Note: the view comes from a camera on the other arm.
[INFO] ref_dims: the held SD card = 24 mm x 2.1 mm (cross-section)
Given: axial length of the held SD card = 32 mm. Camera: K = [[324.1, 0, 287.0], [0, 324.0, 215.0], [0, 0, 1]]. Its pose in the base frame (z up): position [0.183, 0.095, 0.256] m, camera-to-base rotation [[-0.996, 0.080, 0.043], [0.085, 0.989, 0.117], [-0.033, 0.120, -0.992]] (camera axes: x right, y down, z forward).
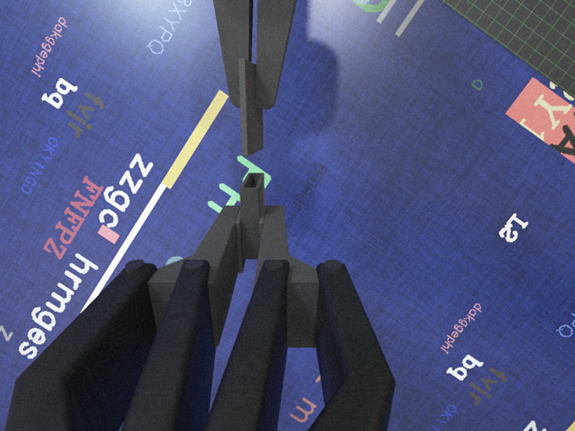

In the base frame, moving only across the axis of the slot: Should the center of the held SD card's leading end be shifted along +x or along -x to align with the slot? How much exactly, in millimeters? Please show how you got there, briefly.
Move right ≈ -0.6 mm, along [-0.99, 0.06, -0.14]
Move farther from the camera ≈ -4.0 mm, along [0.12, -0.21, -0.97]
x: -0.6 × -0.99 + -4.0 × 0.12 = 0.1 mm
Answer: 0.1 mm +x
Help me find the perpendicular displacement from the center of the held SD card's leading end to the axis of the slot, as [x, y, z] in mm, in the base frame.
[0.1, 0.8, 3.9]
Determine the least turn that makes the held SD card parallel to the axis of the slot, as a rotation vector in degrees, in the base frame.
[0, 0, 1]
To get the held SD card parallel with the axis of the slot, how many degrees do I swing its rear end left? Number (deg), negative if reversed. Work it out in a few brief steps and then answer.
Leading end at [253, 152]
30 mm back along its center line: [251, 69]
If it were straight, that would be at [250, 69]
The difference has a component of 0.8 px right
At about 2.76 px/mm, that's 0.8 / 2.76 = 0.3 mm
Its rear end leans asin(0.3 / 30) = 1° that way, so its leading end points left
Answer: 1
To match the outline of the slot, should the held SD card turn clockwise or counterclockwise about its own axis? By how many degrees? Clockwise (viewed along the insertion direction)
10° counterclockwise
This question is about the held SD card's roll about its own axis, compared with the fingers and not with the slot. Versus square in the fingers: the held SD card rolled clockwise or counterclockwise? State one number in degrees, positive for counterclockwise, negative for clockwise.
-7
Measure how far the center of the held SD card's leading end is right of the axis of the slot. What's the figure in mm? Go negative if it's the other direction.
0.6
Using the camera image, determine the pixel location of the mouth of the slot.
[253, 179]
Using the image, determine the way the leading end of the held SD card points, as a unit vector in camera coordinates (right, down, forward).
[-0.01, 0.95, 0.32]
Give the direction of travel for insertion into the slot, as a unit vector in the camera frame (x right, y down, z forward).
[0.00, 0.95, 0.32]
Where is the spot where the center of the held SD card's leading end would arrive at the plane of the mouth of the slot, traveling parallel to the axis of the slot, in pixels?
[254, 177]
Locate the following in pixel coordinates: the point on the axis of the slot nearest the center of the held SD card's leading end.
[252, 153]
